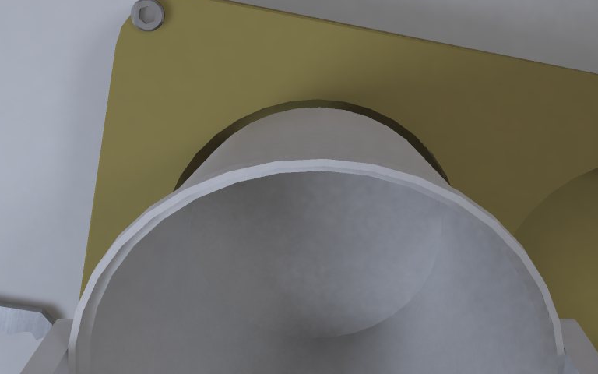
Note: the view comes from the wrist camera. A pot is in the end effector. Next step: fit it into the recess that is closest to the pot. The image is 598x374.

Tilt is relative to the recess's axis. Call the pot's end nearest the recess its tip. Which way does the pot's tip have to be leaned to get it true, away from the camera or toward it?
Away
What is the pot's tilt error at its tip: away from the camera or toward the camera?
The tip is off by 7° toward the camera.
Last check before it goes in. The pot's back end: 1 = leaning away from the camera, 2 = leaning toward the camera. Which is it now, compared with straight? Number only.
1
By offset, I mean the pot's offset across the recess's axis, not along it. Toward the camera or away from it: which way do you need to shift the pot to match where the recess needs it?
Away
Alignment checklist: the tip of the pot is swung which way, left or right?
right
